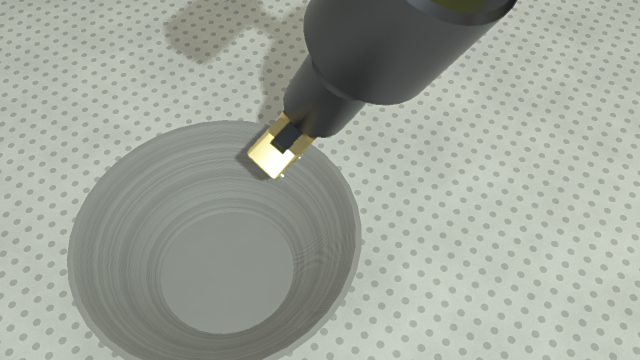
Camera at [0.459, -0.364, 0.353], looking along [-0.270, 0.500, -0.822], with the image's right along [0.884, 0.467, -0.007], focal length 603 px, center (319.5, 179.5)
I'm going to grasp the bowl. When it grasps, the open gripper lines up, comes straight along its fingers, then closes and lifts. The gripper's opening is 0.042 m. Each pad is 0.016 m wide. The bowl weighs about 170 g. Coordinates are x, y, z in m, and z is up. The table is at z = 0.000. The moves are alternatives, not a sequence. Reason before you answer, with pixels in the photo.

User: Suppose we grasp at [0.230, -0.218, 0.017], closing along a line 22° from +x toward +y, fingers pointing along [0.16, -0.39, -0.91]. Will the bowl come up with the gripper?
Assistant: Open fingertips: [97, 173] and [157, 178]
Their height above the table: 0.017 m
Way in: a finger hits the bowl at [163, 135].
Answer: No.

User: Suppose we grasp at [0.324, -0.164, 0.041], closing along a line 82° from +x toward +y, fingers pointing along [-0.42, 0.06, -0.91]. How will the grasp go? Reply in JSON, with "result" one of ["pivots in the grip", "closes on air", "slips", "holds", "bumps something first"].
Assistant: Open fingertips: [264, 170] and [303, 128]
Their height above the table: 0.041 m
Way in: clear.
The fingers overlap it by 0.016 m from their tips.
Width at the pads: 0.014 m
Once gripped, the pads press on it about 20° from head-on.
Weight: about 170 g
Center of mass: [223, 256]
That's more twist than the pads can resist.
Answer: {"result": "pivots in the grip"}
